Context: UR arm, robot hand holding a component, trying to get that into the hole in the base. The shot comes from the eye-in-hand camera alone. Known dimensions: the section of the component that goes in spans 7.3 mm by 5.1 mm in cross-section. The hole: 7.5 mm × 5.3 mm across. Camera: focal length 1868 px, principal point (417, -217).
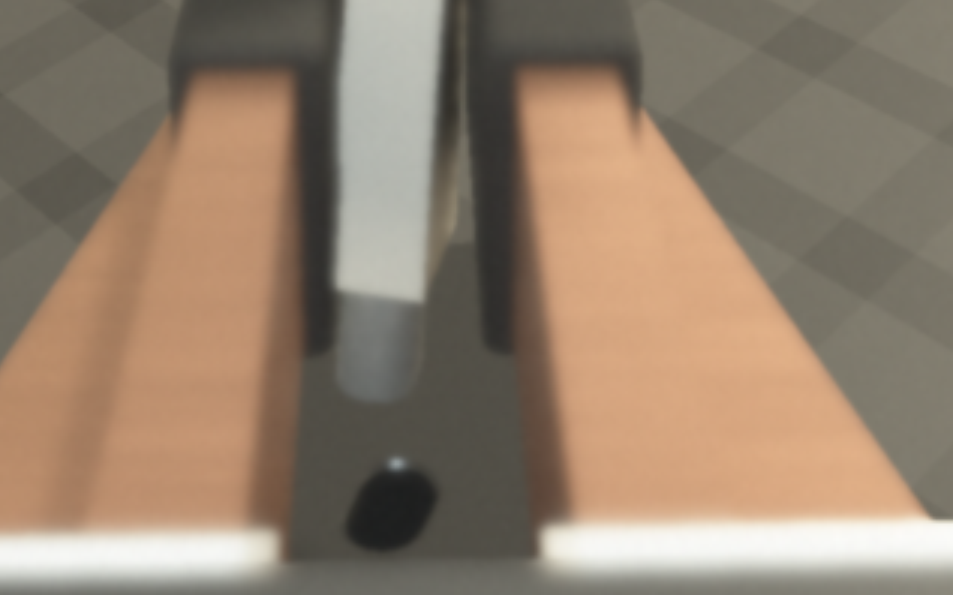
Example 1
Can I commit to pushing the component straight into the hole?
Not yet. Tilt the component's back end 10° left and 14° to the near side, pivoting on its tip. Turn it 10° clockwise, as seen from its back end. Then push it straight in.
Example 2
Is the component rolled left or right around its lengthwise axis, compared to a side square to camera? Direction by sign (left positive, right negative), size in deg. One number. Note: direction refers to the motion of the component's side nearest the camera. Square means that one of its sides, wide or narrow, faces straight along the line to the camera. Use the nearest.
9
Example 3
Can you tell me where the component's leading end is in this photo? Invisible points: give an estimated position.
(378, 376)
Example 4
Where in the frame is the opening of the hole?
(390, 504)
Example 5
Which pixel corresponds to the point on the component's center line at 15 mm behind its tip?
(396, 157)
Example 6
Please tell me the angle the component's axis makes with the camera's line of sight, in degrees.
63
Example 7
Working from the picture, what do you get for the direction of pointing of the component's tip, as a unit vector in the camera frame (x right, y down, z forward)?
[-0.08, 0.98, 0.17]
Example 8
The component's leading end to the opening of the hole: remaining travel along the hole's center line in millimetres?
11.2 mm
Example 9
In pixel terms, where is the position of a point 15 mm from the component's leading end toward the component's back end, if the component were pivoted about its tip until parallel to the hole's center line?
(360, 186)
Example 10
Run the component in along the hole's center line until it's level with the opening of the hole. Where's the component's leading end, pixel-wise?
(391, 505)
